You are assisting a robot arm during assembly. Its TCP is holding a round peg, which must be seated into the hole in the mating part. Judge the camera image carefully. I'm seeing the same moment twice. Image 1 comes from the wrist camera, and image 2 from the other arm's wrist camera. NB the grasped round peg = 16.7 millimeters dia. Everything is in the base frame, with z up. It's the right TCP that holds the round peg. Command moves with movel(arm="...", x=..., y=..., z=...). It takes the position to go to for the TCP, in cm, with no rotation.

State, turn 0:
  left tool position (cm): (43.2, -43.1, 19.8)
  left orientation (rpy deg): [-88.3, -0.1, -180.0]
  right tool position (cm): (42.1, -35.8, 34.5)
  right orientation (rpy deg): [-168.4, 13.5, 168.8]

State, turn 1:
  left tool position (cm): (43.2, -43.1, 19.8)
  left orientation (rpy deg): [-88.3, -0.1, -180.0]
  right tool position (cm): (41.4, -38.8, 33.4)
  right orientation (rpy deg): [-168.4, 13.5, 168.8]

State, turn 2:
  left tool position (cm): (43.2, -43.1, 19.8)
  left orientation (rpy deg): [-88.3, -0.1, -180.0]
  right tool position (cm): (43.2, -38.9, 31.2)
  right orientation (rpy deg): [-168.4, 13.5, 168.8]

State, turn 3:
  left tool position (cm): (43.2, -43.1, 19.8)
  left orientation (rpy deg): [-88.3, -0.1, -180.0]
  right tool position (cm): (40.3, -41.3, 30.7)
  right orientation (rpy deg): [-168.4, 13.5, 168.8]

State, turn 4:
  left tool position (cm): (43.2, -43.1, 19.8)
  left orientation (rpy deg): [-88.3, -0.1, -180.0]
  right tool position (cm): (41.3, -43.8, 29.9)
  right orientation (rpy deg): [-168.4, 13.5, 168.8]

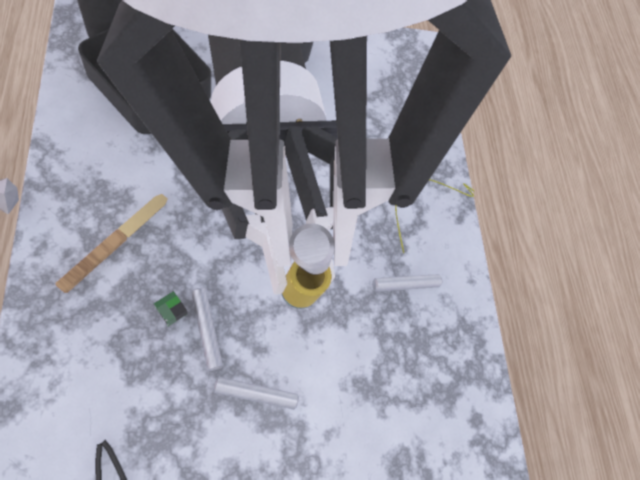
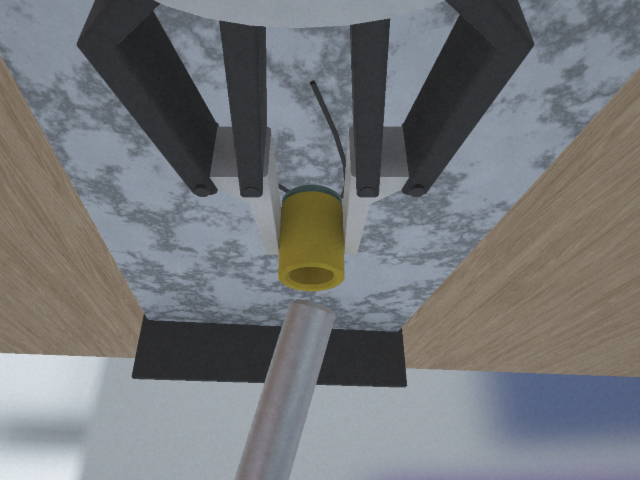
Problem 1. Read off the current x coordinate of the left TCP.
43.2
